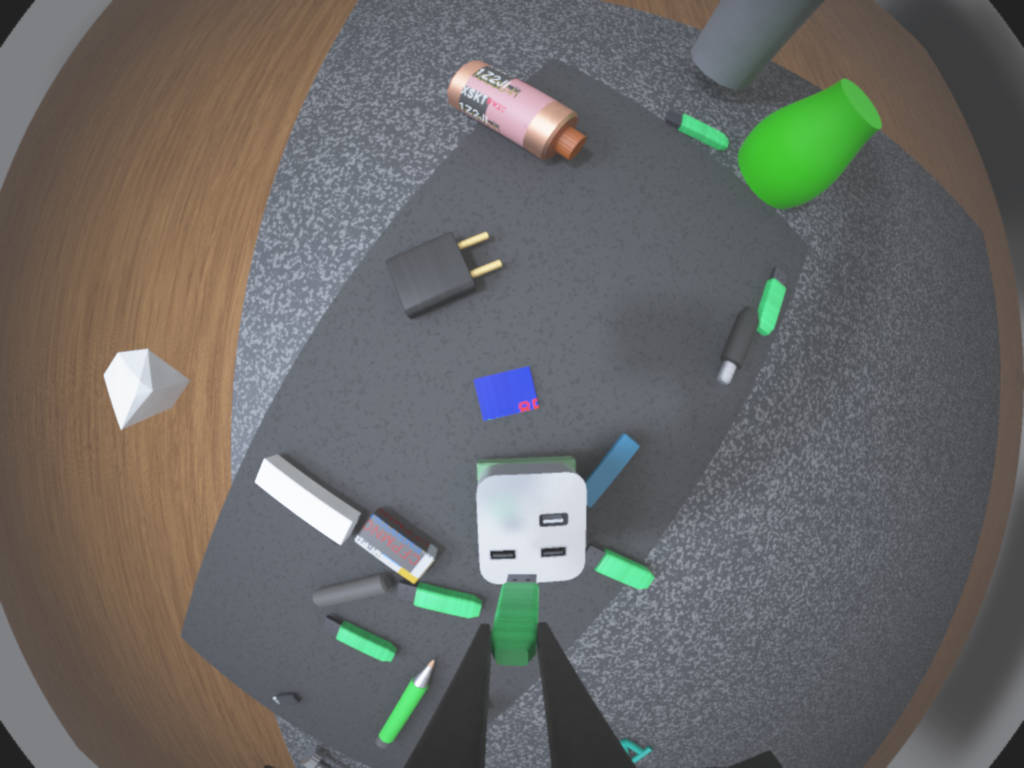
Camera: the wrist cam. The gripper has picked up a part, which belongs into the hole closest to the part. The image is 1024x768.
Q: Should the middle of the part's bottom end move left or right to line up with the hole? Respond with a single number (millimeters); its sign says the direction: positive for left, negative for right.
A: 7.5
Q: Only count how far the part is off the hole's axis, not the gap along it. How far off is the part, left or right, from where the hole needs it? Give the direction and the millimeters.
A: 7.5 mm right
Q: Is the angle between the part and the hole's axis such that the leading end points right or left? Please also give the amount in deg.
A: Right, 8°
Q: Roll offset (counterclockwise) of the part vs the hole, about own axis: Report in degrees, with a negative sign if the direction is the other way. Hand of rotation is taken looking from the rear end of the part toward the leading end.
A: 0
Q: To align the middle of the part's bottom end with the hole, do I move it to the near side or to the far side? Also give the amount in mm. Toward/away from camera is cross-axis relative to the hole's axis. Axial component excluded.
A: Far side, 1.9 mm
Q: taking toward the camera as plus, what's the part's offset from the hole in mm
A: +1.9 mm
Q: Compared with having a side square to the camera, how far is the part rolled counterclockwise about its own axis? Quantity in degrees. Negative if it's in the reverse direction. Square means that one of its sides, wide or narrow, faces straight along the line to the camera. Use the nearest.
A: 7
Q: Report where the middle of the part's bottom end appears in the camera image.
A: (522, 578)
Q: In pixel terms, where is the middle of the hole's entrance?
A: (502, 554)
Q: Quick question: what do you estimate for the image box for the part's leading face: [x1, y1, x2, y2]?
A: [507, 573, 537, 582]
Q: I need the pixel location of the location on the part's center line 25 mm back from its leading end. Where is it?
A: (518, 610)
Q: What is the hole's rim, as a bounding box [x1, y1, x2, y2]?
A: [489, 549, 515, 559]
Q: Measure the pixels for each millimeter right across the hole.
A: 2.0
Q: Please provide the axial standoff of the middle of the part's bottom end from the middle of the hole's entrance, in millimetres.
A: 30.2 mm
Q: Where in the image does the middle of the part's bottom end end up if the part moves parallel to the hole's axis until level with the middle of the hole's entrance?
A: (517, 549)
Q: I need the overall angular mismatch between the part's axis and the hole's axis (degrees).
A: 8°
